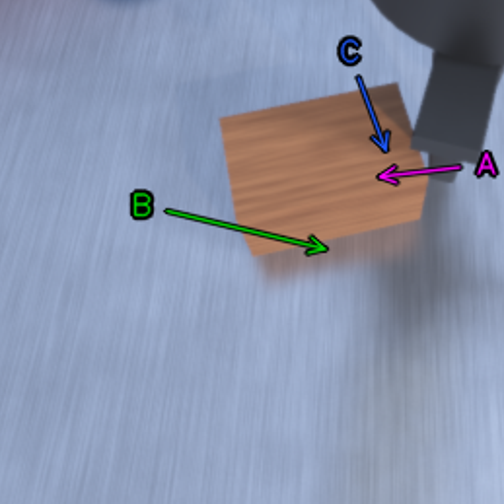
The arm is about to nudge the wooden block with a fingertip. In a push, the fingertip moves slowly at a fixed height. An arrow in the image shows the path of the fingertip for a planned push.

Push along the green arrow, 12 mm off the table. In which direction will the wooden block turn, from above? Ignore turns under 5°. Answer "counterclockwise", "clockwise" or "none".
counterclockwise
